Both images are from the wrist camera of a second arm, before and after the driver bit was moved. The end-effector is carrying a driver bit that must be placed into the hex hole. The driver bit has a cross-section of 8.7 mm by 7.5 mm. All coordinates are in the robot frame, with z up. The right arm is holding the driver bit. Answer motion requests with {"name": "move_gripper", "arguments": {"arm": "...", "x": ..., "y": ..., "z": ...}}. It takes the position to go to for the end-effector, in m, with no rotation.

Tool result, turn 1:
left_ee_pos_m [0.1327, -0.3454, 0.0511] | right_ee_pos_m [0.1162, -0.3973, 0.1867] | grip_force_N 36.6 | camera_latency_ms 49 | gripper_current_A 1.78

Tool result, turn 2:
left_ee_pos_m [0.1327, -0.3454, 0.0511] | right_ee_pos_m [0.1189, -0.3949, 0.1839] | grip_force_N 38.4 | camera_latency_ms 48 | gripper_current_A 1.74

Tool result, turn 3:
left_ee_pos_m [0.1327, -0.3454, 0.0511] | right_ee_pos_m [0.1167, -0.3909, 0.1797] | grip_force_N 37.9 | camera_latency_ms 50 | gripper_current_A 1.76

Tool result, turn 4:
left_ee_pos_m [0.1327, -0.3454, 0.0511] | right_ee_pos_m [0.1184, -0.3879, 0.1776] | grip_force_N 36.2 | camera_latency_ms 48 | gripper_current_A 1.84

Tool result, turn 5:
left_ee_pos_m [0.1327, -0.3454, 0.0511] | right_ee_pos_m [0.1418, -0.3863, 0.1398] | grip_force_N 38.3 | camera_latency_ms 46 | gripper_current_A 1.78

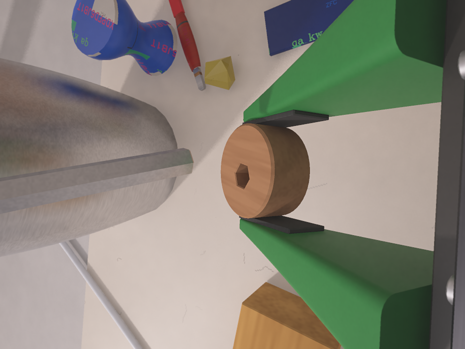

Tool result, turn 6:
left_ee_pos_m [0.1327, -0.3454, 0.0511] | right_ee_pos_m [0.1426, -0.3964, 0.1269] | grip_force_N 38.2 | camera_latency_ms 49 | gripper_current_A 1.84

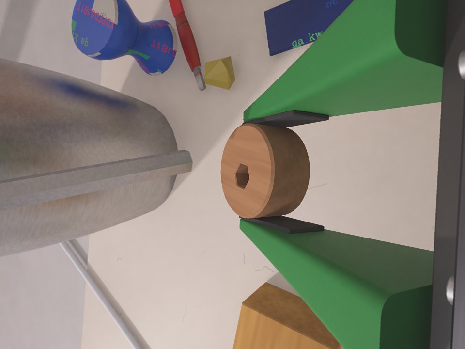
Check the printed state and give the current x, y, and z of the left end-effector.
[0.1327, -0.3454, 0.0511]
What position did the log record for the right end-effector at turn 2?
[0.1189, -0.3949, 0.1839]
